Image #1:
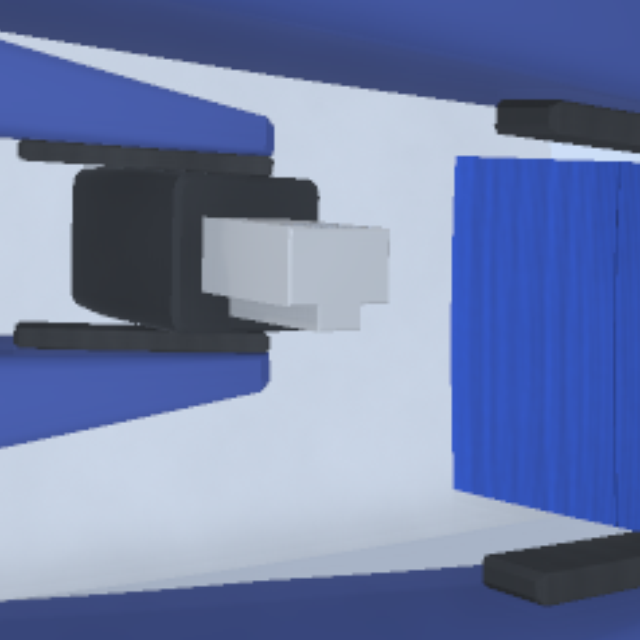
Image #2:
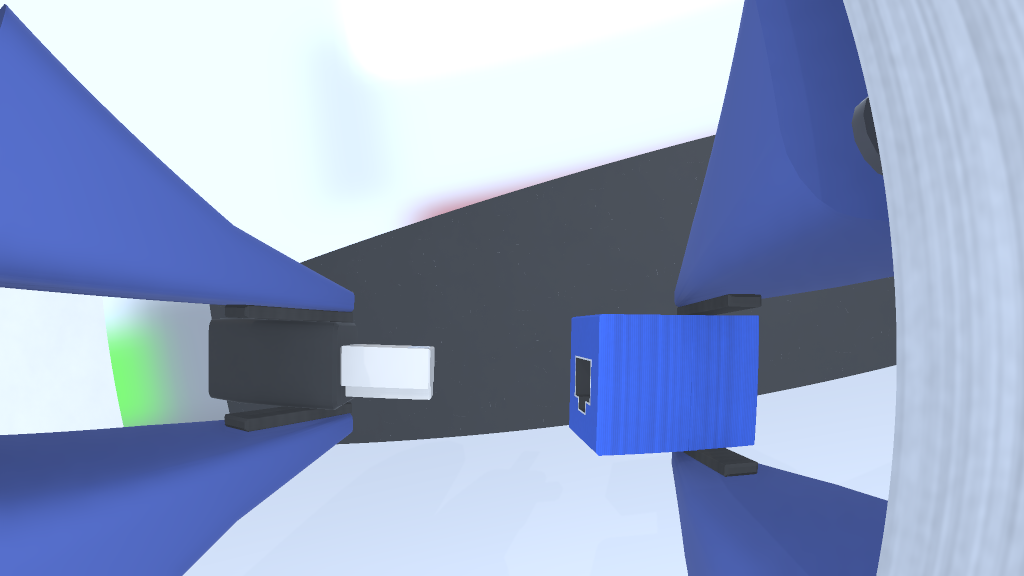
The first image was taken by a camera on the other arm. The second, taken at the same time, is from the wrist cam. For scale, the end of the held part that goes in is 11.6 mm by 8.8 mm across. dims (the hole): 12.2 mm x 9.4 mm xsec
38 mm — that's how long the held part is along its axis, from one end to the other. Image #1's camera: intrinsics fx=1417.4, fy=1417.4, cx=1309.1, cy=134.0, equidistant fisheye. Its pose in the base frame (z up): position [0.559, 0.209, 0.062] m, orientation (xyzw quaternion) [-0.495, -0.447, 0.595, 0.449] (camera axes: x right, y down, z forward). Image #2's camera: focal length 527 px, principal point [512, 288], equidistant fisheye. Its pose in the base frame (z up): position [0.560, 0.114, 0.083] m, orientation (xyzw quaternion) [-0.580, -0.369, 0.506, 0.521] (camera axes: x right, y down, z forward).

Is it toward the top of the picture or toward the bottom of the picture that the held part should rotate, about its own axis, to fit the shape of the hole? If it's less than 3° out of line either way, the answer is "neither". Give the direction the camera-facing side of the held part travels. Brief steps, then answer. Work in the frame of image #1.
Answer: Across its tip, its midline runs from [340, 318] to [342, 214]
Matched to the hole, that would run from [340, 318] to [342, 214]
So it's rolled about 0°
So: neither
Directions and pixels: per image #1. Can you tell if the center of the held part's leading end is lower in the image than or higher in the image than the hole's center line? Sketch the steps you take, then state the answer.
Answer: Tip at [341, 266], hole at [560, 317]
Gap along the axis ≈ 26.7 mm
Pushed straight in, it lands at [551, 291]
Its miss has a component of 25.1 px toward the top of the picture
Scale that way ≈ 13.49 px/mm
Offset = 25.1 / 13.49 = 1.9 mm
So: Higher
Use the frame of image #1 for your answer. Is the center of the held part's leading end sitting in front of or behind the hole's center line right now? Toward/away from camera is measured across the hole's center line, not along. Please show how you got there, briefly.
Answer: Image #1: tip at [341, 266], hole at [560, 317]
Image #2: tip at [432, 366], hole at [582, 379]
Let g be the gap along the axis, d the offset away from image #1's camera, and s the offset downward in image #1
s ≈ -1.9 mm
In image #1 it looks 20.1 mm out along the axis: 0.72 g - 0.69 d - 0.01 s = 20.1
In image #2 it looks 25.8 mm out along the axis: 0.98 g + 0.22 d = 25.8
Solving: g = 26.6 mm, d = -1.3 mm
So: In front
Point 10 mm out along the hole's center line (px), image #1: [472, 306]
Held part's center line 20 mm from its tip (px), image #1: [223, 251]
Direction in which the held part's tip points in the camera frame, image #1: [0.97, 0.01, -0.24]
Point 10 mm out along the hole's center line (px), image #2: [527, 378]
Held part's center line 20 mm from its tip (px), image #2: [320, 362]
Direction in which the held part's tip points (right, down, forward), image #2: [1.00, 0.03, 0.08]
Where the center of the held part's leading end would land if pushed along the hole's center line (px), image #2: [584, 368]
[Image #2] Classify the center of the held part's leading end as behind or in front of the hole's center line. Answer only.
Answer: In front
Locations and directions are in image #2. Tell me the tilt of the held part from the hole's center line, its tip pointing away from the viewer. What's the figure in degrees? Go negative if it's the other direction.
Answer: 0
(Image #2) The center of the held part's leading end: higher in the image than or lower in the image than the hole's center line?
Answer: Higher
